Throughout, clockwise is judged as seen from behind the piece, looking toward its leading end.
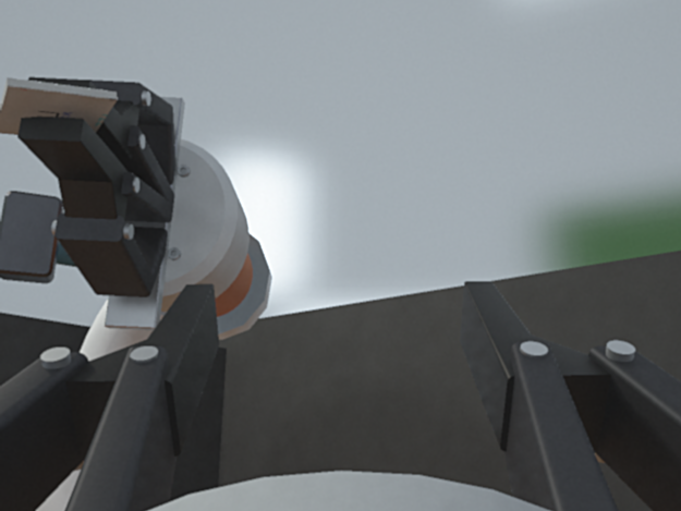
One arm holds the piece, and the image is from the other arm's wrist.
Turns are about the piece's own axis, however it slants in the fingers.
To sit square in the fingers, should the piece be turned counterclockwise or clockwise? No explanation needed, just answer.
counterclockwise
